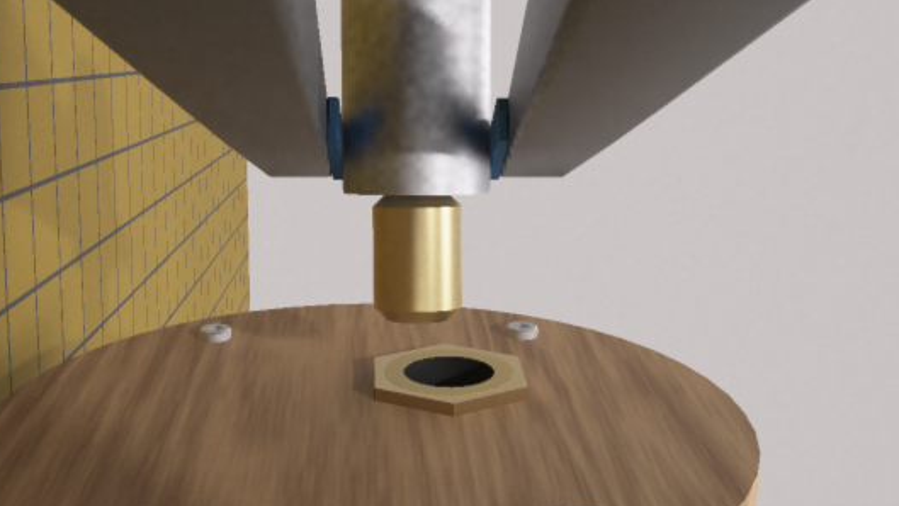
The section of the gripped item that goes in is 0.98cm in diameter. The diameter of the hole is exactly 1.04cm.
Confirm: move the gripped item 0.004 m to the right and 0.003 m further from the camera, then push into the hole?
No. Swing the gripped item's back end 10° nearer to the camera, pivoting on its tip. Then make that move, and push it straight in.
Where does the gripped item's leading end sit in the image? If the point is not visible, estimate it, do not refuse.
(417,319)
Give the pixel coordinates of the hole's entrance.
(448,371)
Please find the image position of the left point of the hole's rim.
(403,371)
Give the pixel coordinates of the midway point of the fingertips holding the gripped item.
(415,160)
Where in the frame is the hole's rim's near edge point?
(449,387)
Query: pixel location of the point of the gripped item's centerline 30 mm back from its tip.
(415,45)
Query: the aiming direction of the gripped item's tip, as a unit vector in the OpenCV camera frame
[0.01, 1.00, 0.07]
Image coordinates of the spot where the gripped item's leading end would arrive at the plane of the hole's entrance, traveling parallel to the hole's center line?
(417,380)
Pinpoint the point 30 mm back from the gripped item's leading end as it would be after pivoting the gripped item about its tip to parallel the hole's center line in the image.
(418,46)
